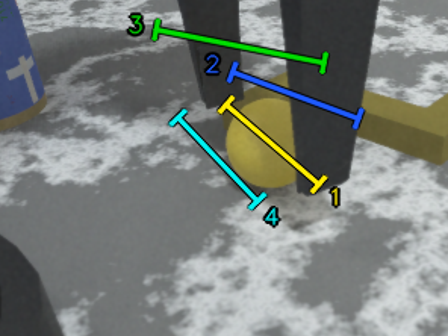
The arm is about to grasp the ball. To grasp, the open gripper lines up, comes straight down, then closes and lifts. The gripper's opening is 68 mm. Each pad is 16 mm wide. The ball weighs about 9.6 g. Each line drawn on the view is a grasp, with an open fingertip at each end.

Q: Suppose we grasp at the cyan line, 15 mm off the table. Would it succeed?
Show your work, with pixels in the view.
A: Open fingertips: (178, 117) and (257, 201)
Way in: clear.
The fingers overlap it by 11 mm from their tips.
They only catch its edge, so the first finger pushes it aside.
Answer: No.
